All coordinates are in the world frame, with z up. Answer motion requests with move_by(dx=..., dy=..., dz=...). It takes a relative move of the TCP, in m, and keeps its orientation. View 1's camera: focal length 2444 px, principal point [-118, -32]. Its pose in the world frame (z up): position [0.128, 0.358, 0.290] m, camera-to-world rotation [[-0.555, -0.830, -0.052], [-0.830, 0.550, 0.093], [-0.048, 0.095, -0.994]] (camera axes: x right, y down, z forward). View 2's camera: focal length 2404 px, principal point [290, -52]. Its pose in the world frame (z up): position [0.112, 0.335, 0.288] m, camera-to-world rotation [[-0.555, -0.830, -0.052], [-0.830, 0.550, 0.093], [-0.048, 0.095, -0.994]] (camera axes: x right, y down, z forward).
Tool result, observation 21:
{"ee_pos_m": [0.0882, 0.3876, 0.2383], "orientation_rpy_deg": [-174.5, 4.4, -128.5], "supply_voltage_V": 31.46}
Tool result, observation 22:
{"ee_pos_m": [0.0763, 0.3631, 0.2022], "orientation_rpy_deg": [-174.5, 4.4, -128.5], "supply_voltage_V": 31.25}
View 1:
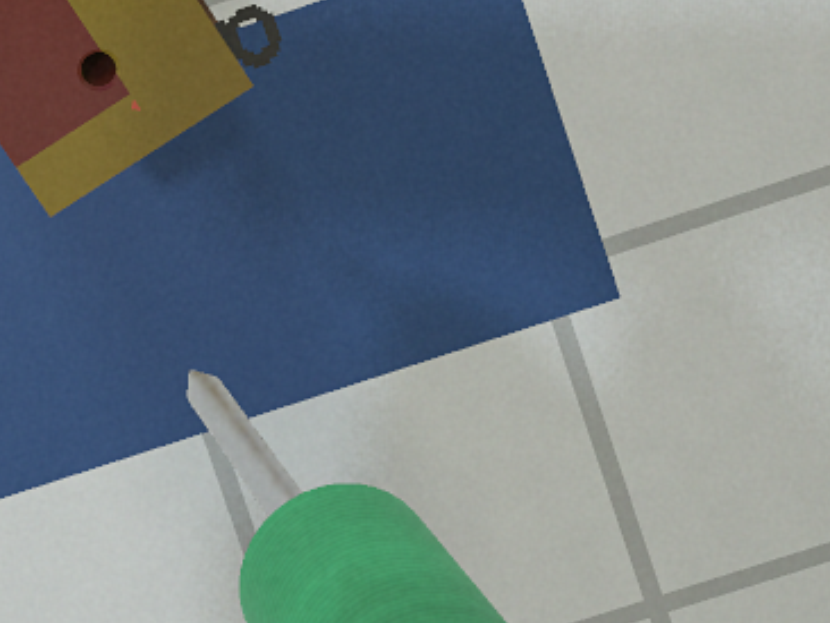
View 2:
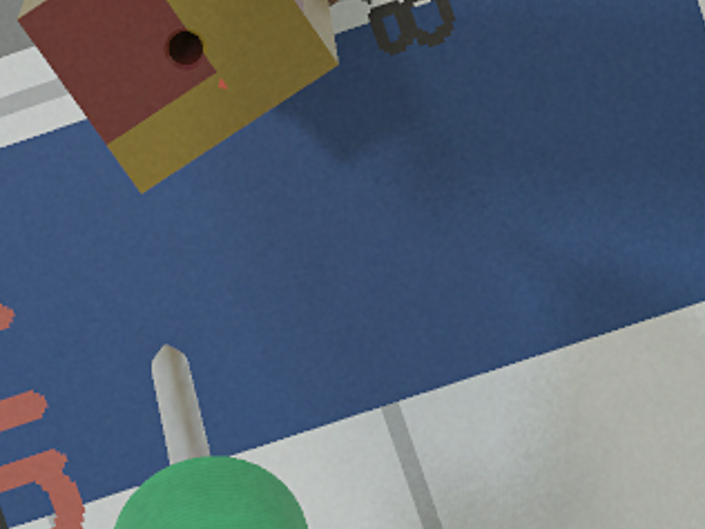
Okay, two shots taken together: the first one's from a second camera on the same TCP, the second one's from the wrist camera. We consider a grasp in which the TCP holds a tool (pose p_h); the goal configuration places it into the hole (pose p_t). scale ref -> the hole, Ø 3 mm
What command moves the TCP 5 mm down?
move_by(dx=0.0000, dy=0.0000, dz=-0.0050)
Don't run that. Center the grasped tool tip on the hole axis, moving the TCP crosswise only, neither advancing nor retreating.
move_by(dx=0.0049, dy=-0.0034, dz=0.0006)
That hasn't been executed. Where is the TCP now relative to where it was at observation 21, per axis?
[-0.0119, -0.0245, -0.0361]
